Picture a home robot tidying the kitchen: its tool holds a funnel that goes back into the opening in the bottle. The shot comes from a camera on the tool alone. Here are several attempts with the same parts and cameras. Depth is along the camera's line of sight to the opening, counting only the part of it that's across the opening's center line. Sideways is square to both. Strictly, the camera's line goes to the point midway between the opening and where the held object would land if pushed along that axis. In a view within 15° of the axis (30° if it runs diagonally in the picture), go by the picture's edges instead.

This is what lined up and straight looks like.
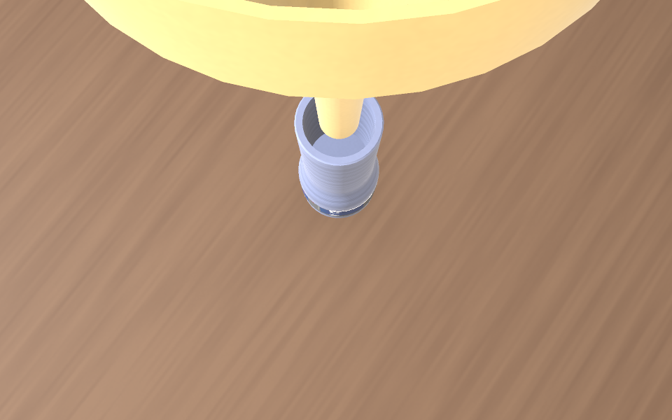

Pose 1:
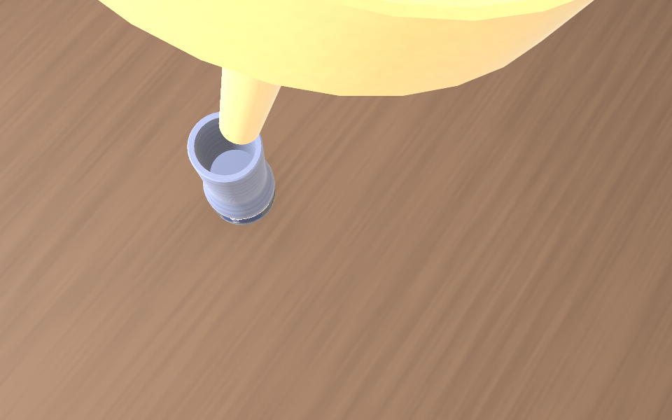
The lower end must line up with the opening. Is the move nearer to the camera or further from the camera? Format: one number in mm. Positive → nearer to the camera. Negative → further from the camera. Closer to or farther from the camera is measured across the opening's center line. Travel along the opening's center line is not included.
-6.6

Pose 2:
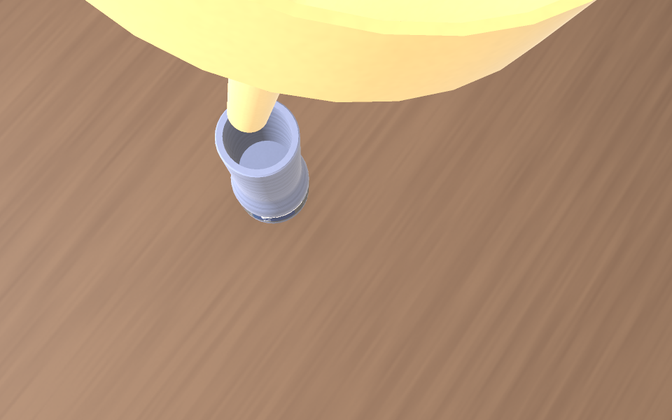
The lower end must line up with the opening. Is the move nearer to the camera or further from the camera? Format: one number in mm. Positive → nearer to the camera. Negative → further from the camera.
2.1
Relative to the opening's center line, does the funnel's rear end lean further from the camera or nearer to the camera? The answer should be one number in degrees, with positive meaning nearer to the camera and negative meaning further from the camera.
4

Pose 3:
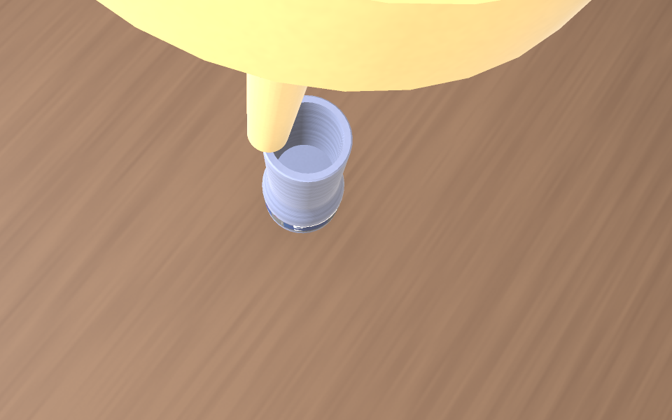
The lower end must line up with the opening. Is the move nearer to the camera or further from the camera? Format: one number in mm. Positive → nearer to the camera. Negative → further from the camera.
1.0
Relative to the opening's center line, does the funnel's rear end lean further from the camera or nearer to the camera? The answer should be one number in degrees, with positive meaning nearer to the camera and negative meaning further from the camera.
-1

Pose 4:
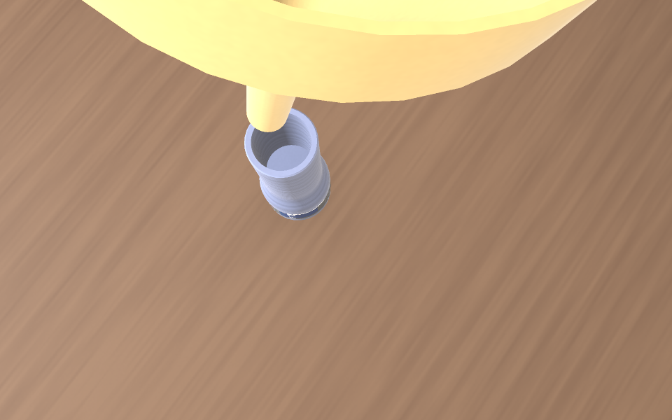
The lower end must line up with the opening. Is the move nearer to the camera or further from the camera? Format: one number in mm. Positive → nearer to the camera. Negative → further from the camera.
-1.7
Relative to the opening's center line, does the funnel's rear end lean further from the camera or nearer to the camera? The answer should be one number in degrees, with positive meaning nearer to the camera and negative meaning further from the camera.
5

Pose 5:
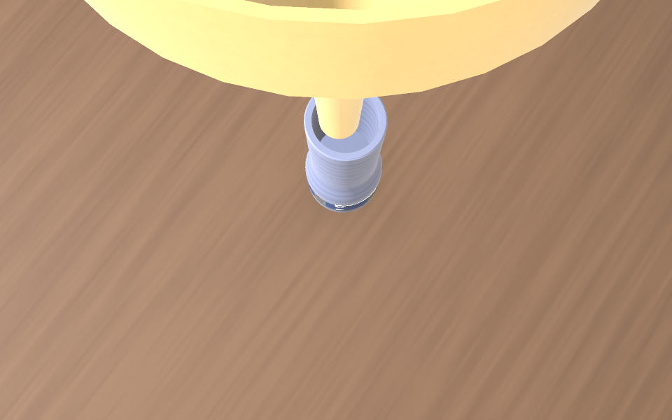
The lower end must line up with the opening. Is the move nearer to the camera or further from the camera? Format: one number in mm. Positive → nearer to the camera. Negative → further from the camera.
-3.5
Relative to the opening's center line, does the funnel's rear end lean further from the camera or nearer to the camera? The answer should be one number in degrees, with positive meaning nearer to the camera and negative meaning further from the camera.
0

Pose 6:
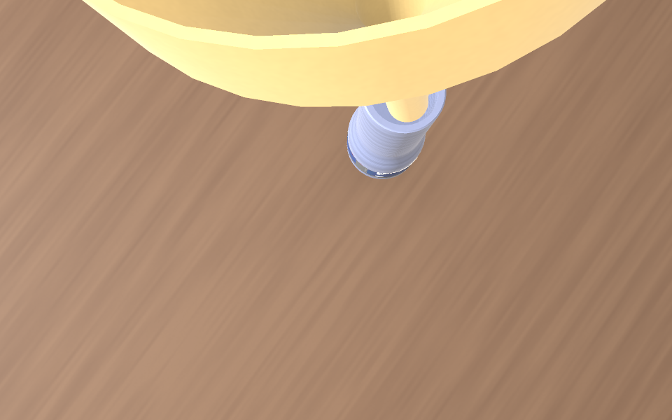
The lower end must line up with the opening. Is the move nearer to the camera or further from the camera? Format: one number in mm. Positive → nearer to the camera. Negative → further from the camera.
-5.4

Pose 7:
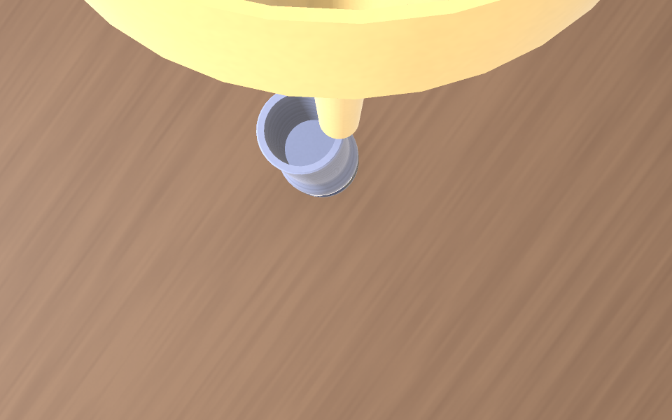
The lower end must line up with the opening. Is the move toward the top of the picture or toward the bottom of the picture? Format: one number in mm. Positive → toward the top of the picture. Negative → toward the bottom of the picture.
-2.1
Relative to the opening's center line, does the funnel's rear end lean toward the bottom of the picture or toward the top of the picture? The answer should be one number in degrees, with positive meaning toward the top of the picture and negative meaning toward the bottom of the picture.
9
